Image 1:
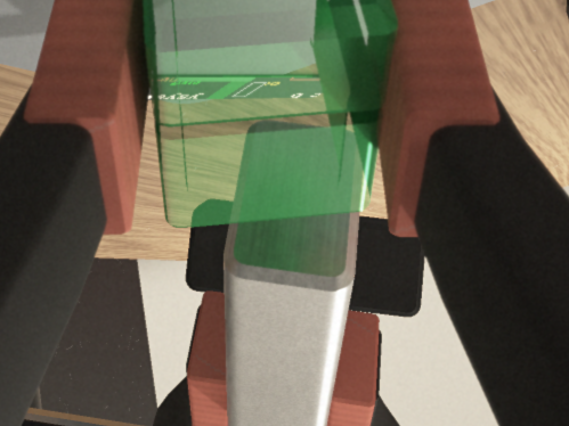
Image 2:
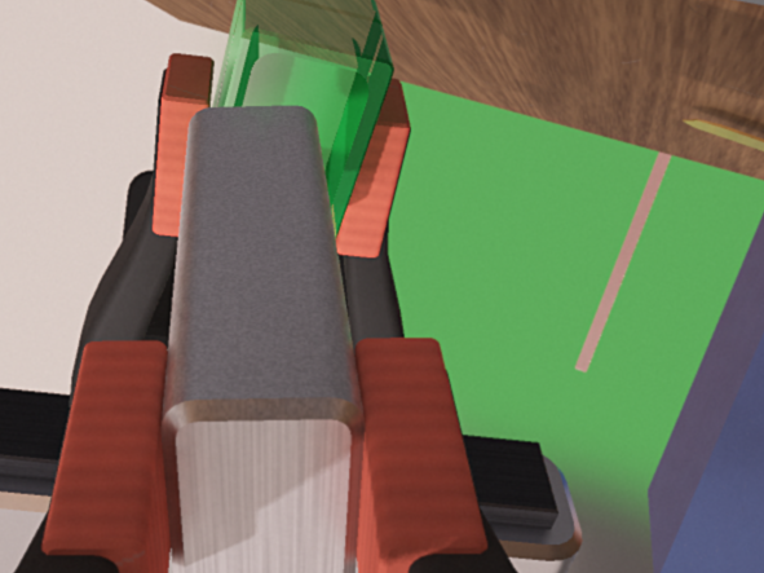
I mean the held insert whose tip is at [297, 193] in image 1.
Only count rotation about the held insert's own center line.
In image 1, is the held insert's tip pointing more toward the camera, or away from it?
toward

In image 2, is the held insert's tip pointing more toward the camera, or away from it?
away

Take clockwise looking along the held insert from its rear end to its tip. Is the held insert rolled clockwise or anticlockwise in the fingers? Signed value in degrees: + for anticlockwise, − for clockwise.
0
